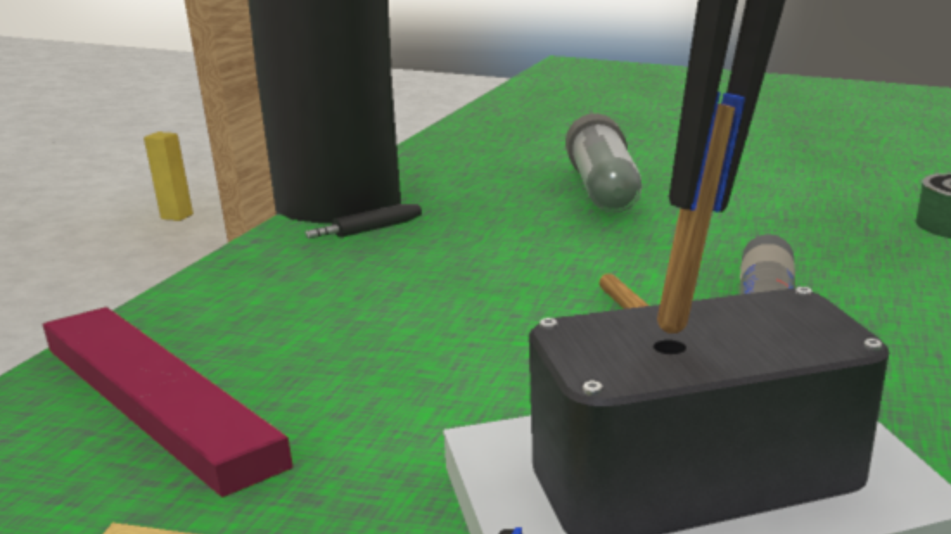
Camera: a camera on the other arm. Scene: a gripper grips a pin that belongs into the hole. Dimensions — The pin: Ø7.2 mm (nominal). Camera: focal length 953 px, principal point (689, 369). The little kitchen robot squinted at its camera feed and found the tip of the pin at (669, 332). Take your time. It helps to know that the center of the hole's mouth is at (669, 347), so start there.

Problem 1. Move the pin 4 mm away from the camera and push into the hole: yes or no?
No. That move goes the wrong way. Swing the pin's rear end 9° left and 11° towards the camera, pivoting on its bottom. Move the pin 4 mm towards the camera. Then guide it straight in.
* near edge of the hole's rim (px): (669, 354)
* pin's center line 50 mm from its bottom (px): (716, 115)
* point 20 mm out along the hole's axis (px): (673, 265)
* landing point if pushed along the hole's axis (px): (669, 338)
